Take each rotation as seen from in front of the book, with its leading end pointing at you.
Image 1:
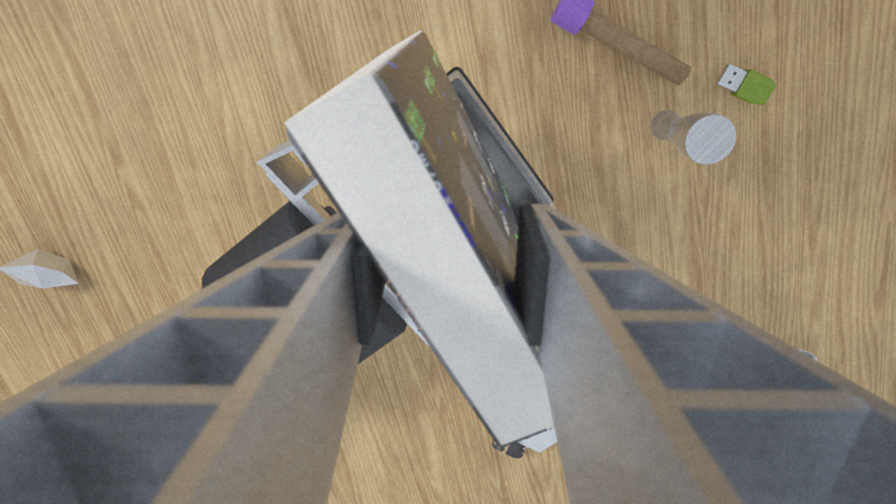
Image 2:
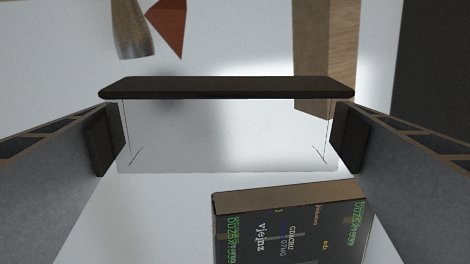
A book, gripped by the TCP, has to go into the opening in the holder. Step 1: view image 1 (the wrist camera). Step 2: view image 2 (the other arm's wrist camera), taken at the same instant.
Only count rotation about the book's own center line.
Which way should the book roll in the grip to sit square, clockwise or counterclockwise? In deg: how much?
29° counterclockwise
